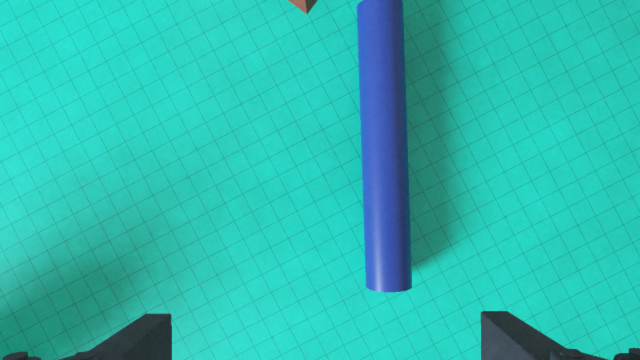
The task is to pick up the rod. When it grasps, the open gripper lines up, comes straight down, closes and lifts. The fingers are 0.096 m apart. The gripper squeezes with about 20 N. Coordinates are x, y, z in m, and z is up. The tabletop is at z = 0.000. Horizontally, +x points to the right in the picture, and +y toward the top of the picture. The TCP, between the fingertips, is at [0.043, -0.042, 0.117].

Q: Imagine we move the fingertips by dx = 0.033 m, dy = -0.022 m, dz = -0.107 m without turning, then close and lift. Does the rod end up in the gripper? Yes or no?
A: No

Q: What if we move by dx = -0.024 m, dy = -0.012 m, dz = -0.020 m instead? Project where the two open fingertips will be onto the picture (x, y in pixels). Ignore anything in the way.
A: [126, 355] and [394, 354]

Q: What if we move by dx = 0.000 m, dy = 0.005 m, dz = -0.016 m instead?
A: [188, 313] and [463, 312]

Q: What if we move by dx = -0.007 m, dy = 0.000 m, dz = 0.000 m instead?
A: [149, 345] and [458, 343]

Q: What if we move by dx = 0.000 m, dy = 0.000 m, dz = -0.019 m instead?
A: [191, 323] and [460, 321]

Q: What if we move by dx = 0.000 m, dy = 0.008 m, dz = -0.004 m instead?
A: [176, 316] and [476, 314]

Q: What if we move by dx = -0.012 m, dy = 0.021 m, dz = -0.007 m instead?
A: [142, 271] and [435, 269]

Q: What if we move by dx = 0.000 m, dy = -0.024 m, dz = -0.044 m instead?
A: [210, 359] and [441, 358]
